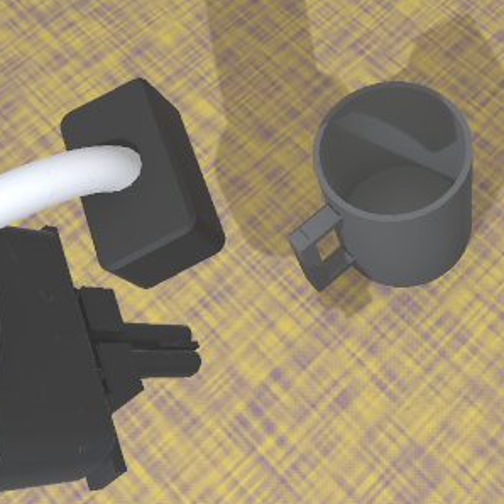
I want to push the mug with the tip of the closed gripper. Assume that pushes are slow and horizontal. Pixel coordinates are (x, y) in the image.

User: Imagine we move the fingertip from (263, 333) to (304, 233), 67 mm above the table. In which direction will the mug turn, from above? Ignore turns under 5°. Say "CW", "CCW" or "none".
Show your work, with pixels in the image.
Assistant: In the image, it goes mostly up.
The center of mass is at (392, 201). Projected to the push's height, it's at (388, 181).
The push's line passes left of the center of mass.
Pushing up, left of the center of mass, turns it clockwise.
Answer: CW
